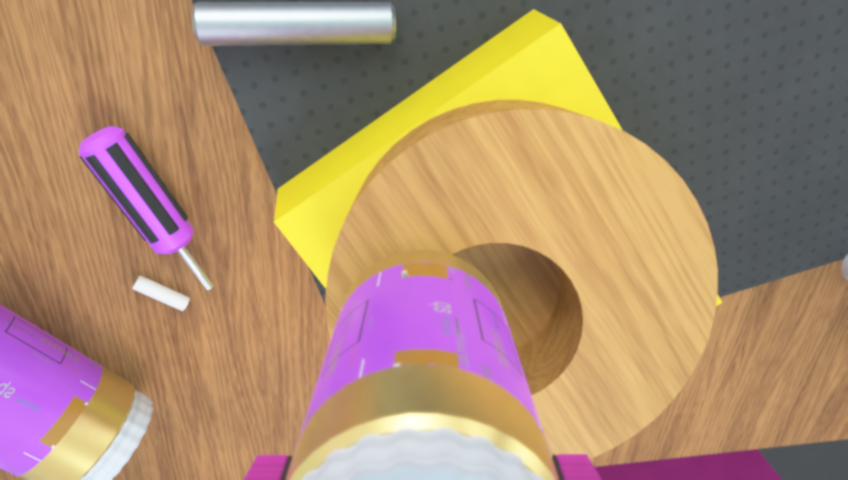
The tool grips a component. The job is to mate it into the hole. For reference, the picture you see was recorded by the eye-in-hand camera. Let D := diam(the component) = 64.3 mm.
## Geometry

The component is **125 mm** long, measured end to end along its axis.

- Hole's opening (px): (494, 326)
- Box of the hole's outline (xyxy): [407, 242, 582, 404]
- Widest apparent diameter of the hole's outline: 176 px
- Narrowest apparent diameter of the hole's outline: 160 px
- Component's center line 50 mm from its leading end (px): (422, 394)
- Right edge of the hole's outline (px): (582, 315)
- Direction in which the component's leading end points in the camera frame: [0.00, -0.29, 0.96]
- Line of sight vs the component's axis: 25°
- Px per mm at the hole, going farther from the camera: 2.3
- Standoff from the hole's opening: 1 mm
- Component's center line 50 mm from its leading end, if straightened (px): (422, 394)
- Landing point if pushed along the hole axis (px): (421, 324)
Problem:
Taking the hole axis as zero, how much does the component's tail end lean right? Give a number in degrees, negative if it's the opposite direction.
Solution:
0
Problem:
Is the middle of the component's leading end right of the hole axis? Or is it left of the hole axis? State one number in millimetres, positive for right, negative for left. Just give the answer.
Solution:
-28
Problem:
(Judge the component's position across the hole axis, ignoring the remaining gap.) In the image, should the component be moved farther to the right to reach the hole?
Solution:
Yes
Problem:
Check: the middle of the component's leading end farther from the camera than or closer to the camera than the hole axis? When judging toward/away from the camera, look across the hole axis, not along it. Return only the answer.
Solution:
Closer
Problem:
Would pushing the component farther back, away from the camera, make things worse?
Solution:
No
